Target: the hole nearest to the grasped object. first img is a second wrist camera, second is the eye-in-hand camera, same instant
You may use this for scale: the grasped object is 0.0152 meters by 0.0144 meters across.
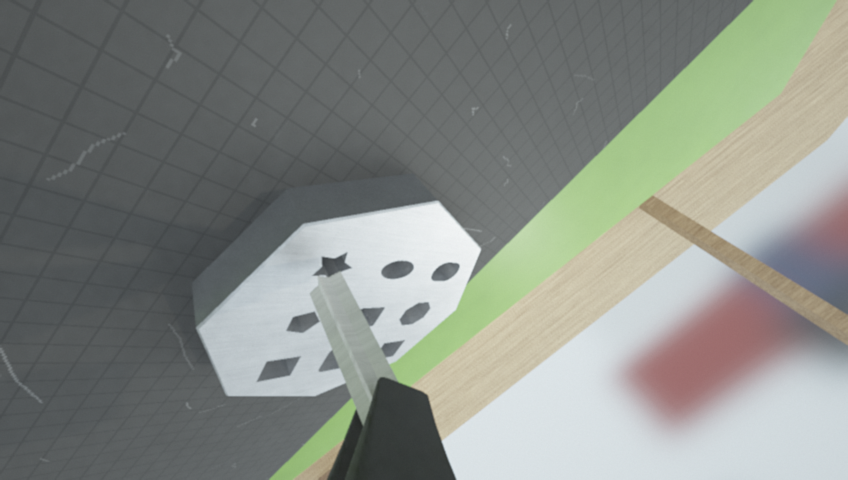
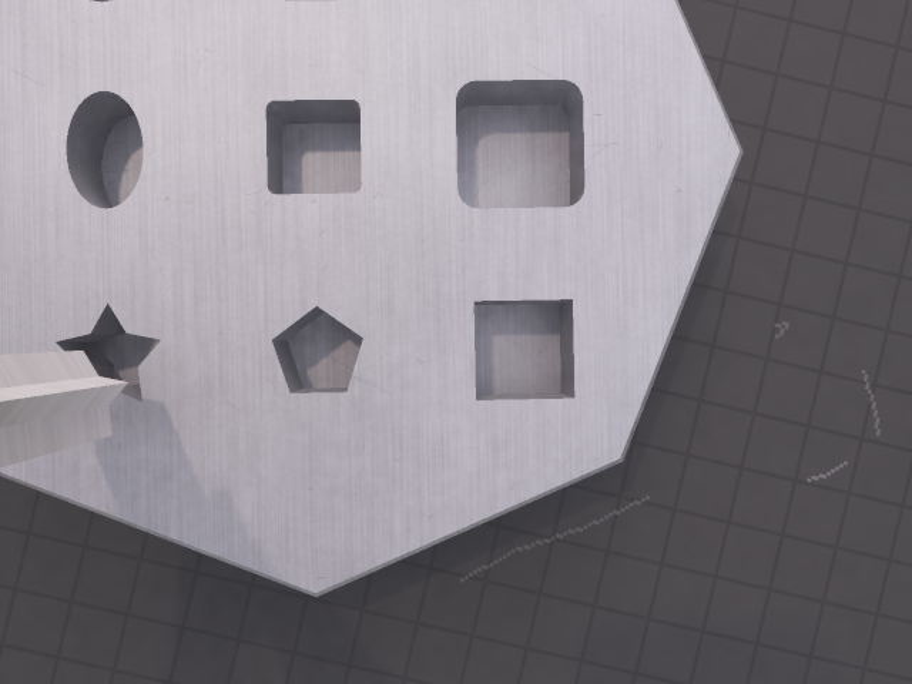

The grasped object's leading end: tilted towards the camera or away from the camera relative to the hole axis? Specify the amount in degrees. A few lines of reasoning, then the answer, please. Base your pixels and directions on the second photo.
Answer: Leading end at [86, 397]
20 mm back along its center line: [29, 407]
If it were straight, that would be at [35, 405]
The difference has a component of 6.6 px away from the camera
At about 6.84 px/mm, that's 6.6 / 6.84 = 1.0 mm
Its back end leans asin(1.0 / 20) = 3° that way, so its leading end points towards the camera
Final answer: Towards, 3°
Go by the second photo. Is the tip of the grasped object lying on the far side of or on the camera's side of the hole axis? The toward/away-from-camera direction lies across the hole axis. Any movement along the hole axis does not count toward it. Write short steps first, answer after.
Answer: The second photo: leading end at [86, 397], hole at [108, 357]
The first photo: leading end at [327, 283], hole at [333, 267]
Let g be the gap along the axis, d the offset away from the second photo's camera, and s the offset downward in the second photo
s ≈ 6.5 mm
In the second photo it looks 3.9 mm out along the axis: 0.33 g + 0.94 d - 0.05 s = 3.9
In the first photo it looks 5.3 mm out along the axis: 0.76 g - 0.53 d - 0.37 s = 5.3
Solving: g = 10.7 mm, d = 0.8 mm
Final answer: Far side
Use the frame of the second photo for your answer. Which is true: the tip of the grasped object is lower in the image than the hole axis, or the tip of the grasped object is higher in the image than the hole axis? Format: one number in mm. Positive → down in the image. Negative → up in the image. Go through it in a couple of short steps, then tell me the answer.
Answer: Leading end at [86, 397], hole at [108, 357]
Gap along the axis ≈ 10.7 mm
Pushed straight in, it lands at [108, 393]
Its miss has a component of 35.7 px down in the image
Scale that way ≈ 5.53 px/mm
Offset = 35.7 / 5.53 = 6.5 mm
Final answer: 6.5
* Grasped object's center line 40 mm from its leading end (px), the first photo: [365, 365]
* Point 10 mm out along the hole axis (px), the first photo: [340, 283]
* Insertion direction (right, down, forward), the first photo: [-0.49, -0.64, 0.59]
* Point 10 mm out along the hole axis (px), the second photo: [88, 358]
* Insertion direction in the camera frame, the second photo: [-0.03, 0.00, 1.00]
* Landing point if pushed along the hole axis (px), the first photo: [319, 266]
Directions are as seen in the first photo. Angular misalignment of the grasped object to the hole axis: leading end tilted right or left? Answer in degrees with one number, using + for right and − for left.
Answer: -1
